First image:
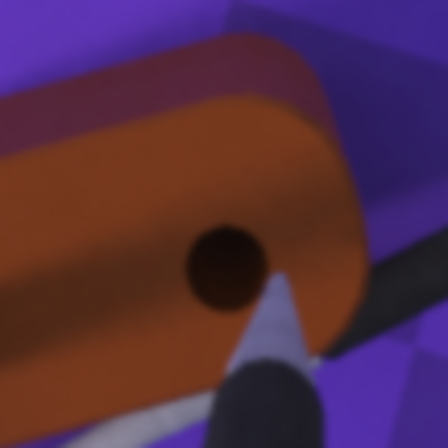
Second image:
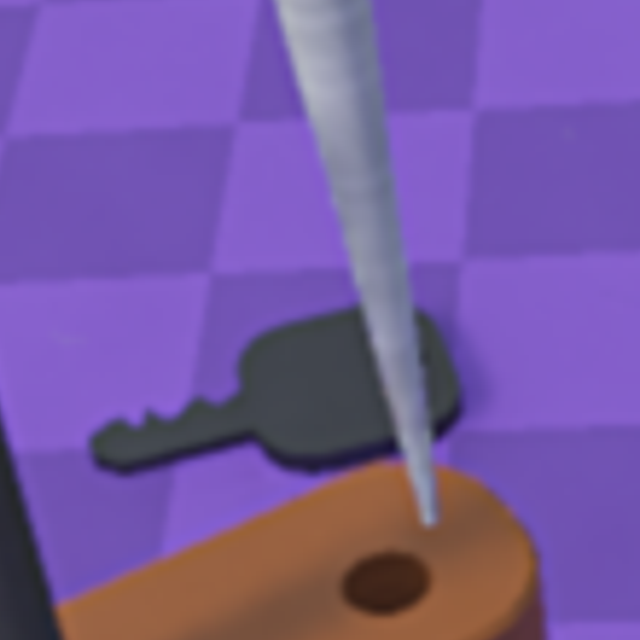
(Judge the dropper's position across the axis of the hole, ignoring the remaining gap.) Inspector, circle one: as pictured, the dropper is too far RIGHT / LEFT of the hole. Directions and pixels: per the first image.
Right
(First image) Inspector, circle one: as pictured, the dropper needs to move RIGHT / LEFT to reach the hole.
Left
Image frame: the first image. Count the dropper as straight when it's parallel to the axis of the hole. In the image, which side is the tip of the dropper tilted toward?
Right
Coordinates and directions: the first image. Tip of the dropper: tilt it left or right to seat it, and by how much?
Left by 2°
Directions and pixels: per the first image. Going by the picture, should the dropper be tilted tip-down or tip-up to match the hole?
tip-up
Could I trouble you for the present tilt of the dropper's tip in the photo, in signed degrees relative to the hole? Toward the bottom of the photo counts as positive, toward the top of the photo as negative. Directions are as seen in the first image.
+3°
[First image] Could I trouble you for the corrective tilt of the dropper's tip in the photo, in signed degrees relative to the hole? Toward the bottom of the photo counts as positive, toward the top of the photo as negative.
-3°
